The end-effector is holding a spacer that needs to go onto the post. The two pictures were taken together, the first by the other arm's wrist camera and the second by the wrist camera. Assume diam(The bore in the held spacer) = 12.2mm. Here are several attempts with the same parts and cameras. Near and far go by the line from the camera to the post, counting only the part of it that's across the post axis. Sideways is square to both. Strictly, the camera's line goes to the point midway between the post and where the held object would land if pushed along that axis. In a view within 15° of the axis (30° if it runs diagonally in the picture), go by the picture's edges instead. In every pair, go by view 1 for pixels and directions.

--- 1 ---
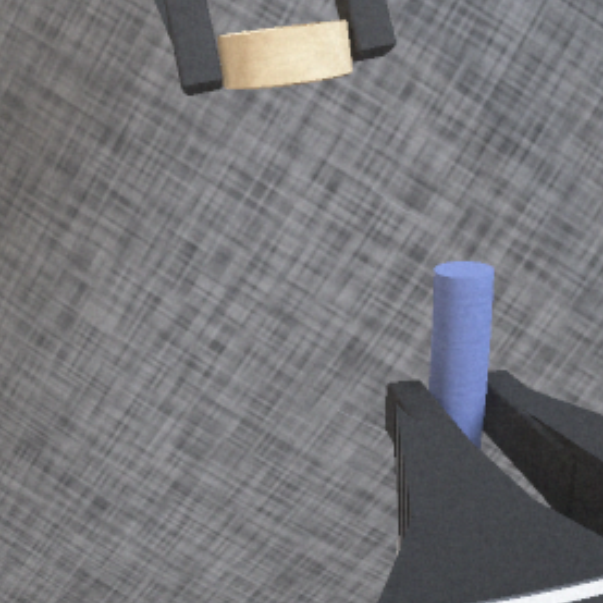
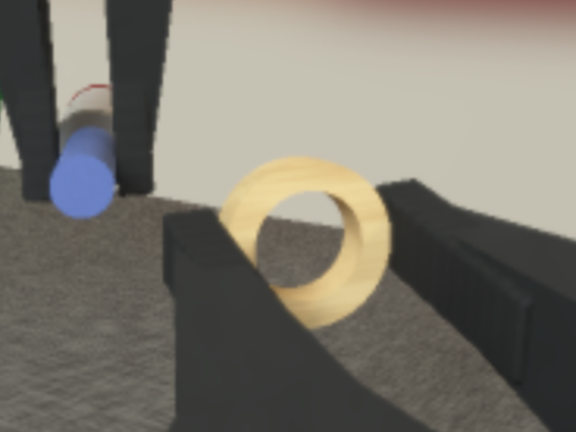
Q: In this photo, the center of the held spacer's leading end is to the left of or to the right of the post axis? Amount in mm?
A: 25.6 mm left
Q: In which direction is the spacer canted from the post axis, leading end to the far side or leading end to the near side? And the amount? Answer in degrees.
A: 4° to the far side
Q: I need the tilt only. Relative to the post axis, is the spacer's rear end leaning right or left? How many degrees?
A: 4° left
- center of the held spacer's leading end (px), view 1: [288, 79]
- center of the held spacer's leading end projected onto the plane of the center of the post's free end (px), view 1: [293, 275]

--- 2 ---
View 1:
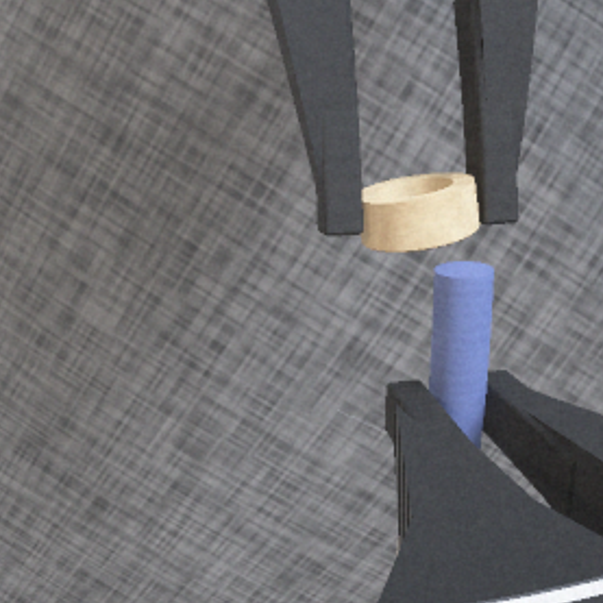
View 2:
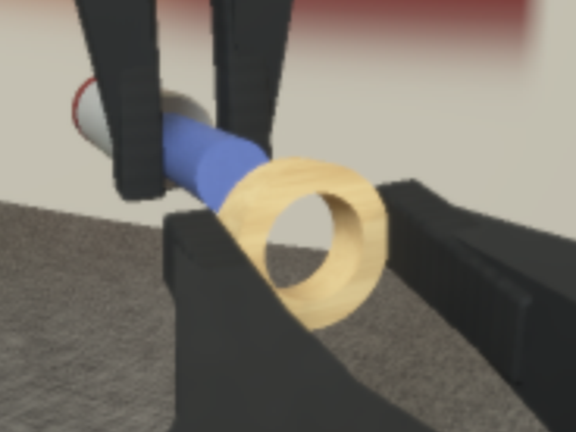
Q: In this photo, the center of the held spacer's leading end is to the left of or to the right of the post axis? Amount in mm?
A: 6.8 mm left
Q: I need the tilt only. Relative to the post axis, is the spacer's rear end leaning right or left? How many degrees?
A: 7° left
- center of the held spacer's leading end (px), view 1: [420, 234]
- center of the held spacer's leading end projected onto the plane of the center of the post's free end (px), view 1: [420, 260]

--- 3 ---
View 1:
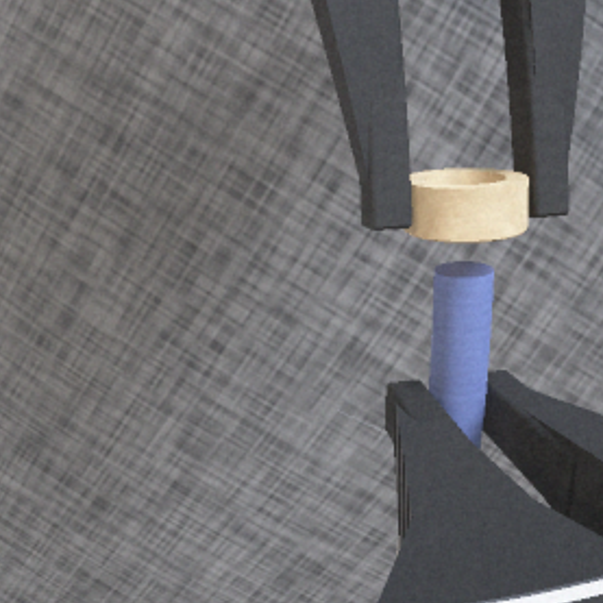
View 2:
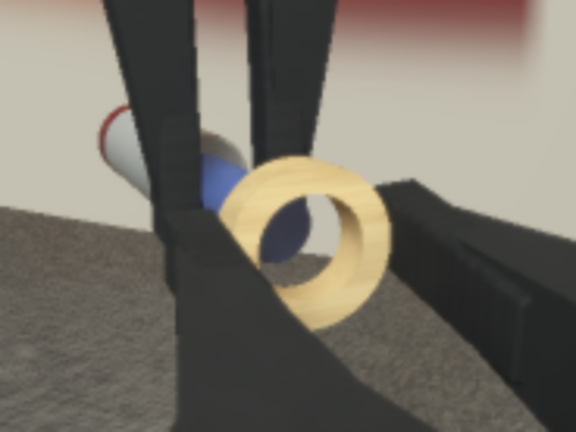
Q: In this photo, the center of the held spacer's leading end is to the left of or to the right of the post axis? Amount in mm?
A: 0.0 mm
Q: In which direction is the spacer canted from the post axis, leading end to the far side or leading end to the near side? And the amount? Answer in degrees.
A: 0°
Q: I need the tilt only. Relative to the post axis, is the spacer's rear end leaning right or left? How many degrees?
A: 0°
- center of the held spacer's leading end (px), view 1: [465, 228]
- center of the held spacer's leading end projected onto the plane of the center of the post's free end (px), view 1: [463, 269]

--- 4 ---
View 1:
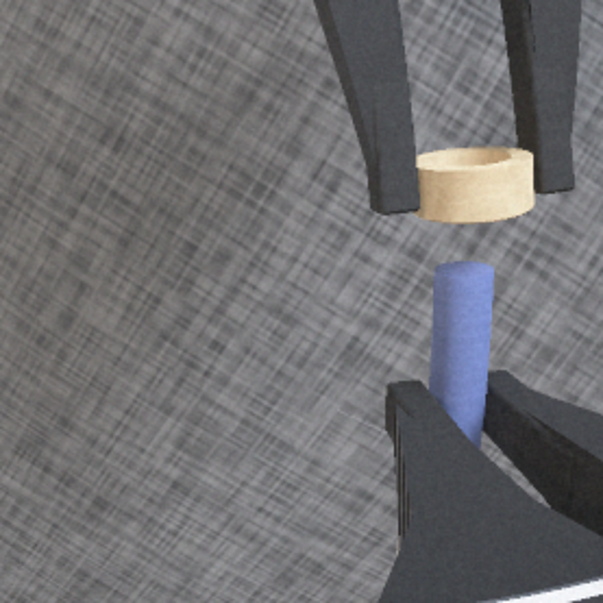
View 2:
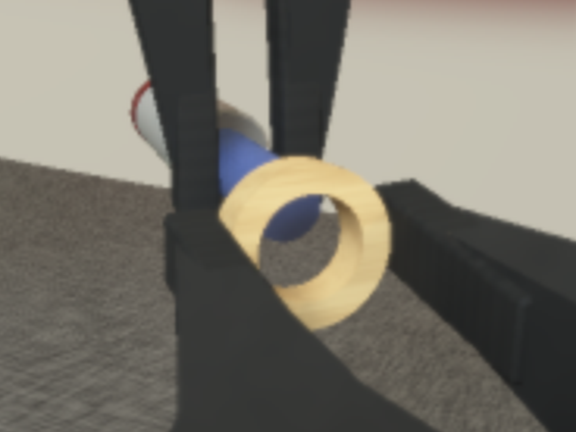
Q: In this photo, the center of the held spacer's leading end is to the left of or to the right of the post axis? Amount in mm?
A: 1.1 mm right
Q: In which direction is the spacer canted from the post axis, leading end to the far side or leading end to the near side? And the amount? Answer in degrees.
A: 3° to the far side
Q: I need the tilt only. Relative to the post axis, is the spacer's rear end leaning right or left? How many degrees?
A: 2° left
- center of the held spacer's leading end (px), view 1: [472, 207]
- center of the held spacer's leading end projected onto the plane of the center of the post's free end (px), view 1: [471, 265]

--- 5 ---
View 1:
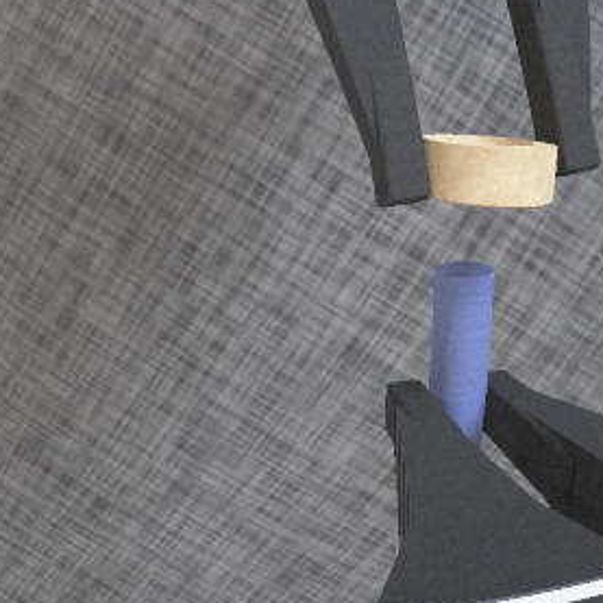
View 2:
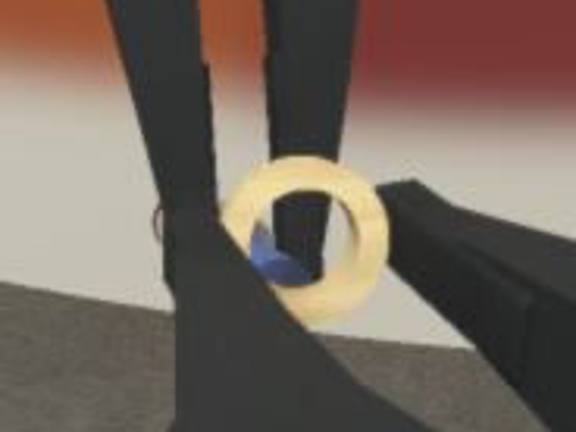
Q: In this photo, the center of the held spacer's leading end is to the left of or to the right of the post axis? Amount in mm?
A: 2.8 mm right
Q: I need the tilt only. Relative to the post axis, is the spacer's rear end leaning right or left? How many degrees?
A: 5° right
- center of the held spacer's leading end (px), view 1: [485, 196]
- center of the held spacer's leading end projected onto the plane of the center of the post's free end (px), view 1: [482, 285]

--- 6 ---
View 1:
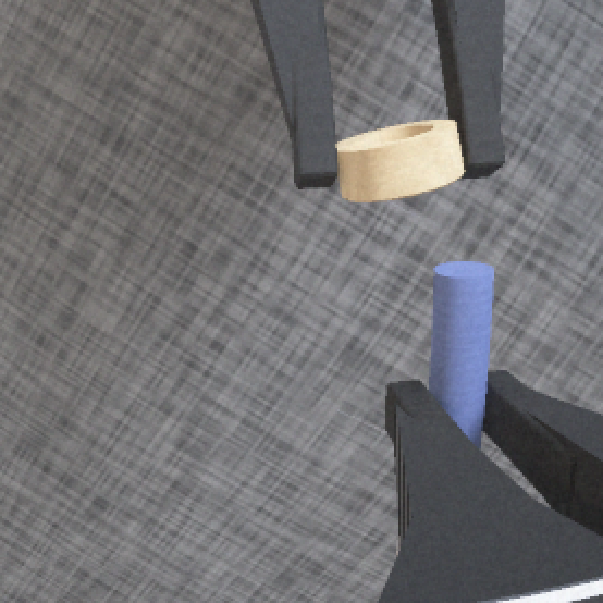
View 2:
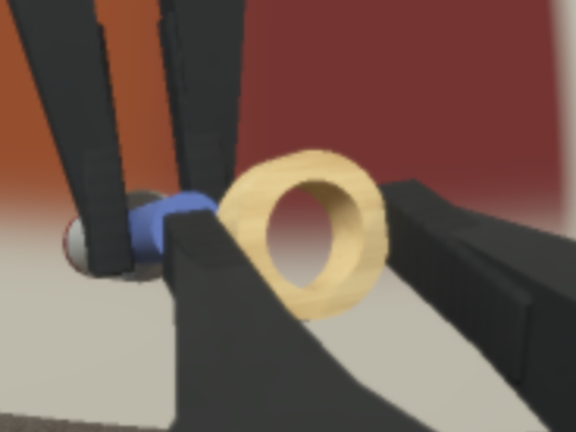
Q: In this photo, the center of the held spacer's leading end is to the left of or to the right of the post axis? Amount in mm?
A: 9.3 mm left
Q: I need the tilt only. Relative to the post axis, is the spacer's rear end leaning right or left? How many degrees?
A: 10° left
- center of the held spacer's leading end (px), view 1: [403, 184]
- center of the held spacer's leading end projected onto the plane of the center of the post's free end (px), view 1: [402, 268]
